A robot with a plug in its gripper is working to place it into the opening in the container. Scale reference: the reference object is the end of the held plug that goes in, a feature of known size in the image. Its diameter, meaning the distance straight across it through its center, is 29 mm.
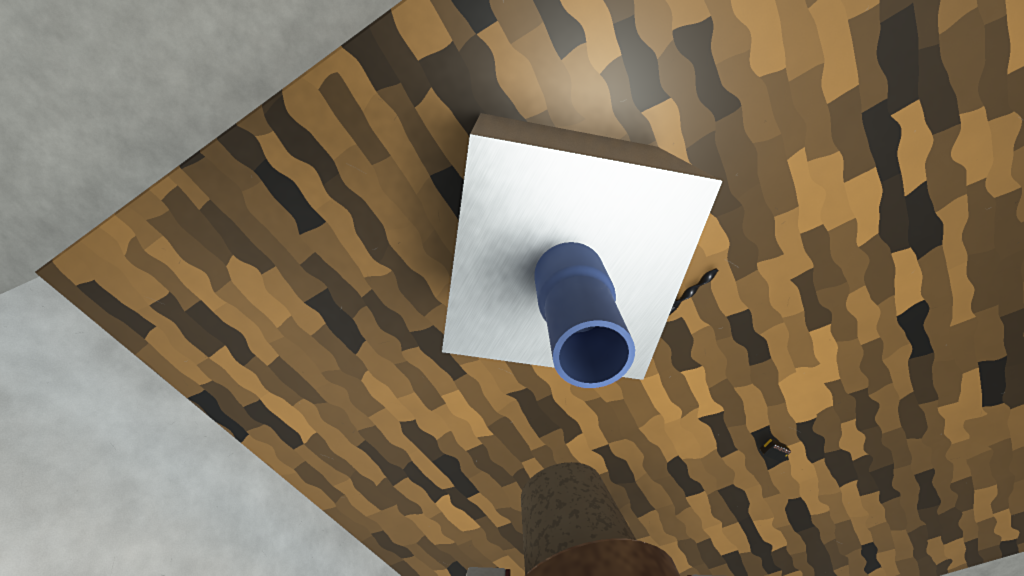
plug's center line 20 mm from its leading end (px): (582, 562)
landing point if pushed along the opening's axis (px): (543, 352)
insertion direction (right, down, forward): [-0.01, -0.46, 0.89]
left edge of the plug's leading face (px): (521, 504)
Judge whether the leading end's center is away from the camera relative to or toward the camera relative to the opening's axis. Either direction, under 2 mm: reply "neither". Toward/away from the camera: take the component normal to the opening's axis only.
toward
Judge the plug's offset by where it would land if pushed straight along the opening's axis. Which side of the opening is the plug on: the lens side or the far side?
the lens side
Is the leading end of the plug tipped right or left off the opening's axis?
left
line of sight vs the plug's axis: 54.2 deg
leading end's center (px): (561, 492)
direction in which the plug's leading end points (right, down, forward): [-0.15, -0.45, 0.88]
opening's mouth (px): (593, 355)
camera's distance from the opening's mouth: 19.2 cm
